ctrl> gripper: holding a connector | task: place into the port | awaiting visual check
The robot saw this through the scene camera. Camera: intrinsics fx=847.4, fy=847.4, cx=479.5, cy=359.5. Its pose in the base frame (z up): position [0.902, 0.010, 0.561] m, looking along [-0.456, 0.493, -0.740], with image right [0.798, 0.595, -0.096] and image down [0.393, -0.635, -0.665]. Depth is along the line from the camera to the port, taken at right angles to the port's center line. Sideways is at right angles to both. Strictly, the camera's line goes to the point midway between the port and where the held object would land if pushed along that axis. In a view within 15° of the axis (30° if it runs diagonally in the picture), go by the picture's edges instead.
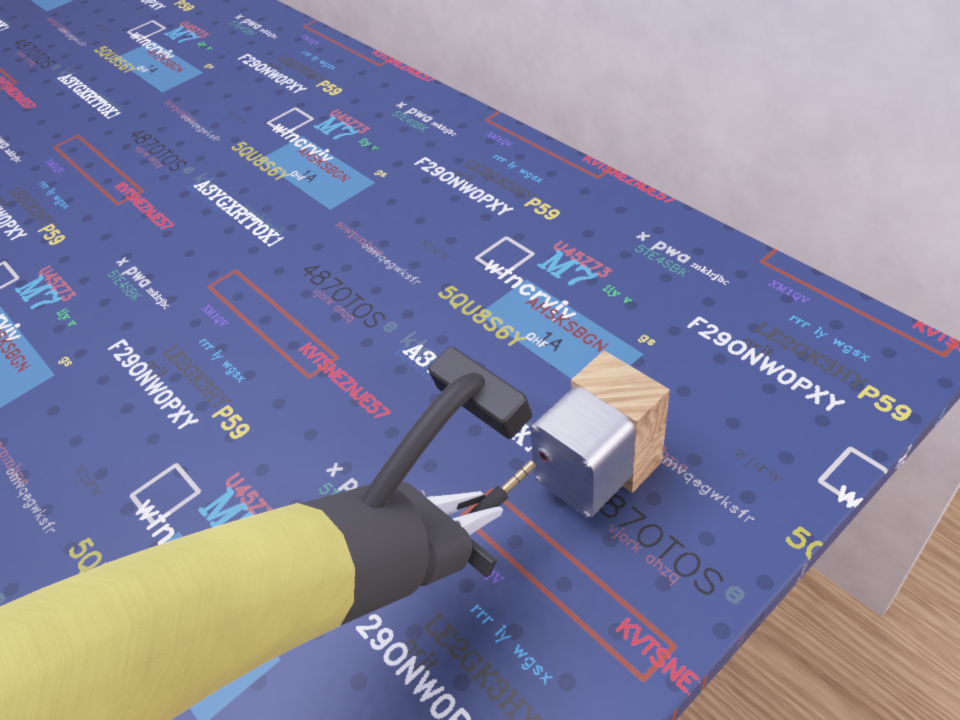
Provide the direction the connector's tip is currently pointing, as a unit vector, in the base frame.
[0.24, 0.95, 0.21]
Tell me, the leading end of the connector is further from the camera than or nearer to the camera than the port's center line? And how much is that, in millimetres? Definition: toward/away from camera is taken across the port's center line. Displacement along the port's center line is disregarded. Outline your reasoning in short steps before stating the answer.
Tip at [533, 462], port at [543, 456]
Gap along the axis ≈ 10.3 mm
Pushed straight in, it lands at [543, 453]
Its miss has a component of 2.1 px nearer to the camera
Scale that way ≈ 0.57 px/mm
Offset = 2.1 / 0.57 = 3.7 mm
Answer: nearer, 3.7 mm
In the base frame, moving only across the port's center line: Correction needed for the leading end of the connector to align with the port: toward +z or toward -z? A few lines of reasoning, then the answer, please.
Move toward the bottom of the picture ≈ 1.5 mm, along [0.89, -0.12, -0.45]
Move further from the camera ≈ 3.6 mm, along [-0.44, 0.06, -0.89]
z: 1.5 × -0.45 + 3.6 × -0.89 = -3.9 mm
Answer: -z
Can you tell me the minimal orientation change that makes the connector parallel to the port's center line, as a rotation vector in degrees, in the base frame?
[-12, 2, 7]
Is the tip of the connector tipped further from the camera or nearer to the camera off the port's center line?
nearer
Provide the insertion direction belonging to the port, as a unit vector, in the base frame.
[0.13, 0.99, 0.00]
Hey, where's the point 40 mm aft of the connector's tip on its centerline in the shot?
[492, 501]
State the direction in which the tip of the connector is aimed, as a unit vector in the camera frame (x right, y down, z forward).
[0.73, -0.65, 0.20]
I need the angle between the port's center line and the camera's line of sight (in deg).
66 deg
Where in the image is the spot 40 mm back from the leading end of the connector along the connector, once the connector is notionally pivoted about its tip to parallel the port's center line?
[495, 499]
